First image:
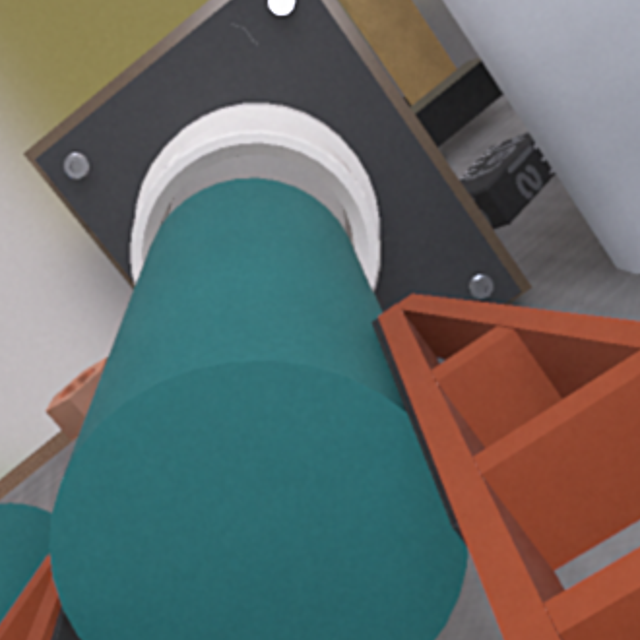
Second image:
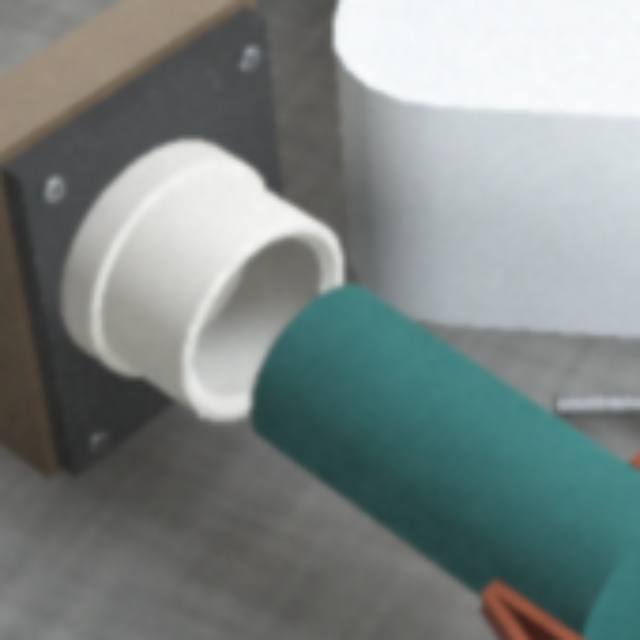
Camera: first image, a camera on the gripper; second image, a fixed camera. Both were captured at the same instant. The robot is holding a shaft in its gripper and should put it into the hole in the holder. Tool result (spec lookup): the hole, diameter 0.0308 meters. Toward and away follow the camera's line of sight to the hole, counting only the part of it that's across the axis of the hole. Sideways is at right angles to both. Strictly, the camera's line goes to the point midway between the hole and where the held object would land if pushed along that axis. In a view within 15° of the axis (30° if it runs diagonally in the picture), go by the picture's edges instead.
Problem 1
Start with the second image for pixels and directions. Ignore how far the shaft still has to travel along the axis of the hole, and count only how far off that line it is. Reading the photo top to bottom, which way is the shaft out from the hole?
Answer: Toward the bottom
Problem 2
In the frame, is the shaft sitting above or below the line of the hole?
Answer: Below
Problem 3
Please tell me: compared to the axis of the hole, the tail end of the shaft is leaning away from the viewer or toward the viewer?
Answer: Away
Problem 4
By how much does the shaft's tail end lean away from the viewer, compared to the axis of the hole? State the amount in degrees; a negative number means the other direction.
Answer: 2
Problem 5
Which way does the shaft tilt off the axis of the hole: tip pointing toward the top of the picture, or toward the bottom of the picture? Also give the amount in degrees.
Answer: Up, 1°
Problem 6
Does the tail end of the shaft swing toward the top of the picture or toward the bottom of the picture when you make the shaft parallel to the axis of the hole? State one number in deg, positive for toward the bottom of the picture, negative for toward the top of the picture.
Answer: -1
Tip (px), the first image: (251, 285)
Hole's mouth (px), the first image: (254, 258)
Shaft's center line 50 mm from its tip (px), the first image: (255, 436)
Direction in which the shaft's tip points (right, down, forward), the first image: [0.01, -0.36, 0.93]
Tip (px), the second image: (314, 363)
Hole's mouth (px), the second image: (266, 323)
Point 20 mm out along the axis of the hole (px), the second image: (351, 378)
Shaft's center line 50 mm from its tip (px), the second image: (540, 521)
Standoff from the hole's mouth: 12 mm
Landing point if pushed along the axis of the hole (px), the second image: (262, 329)
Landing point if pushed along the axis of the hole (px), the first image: (252, 266)
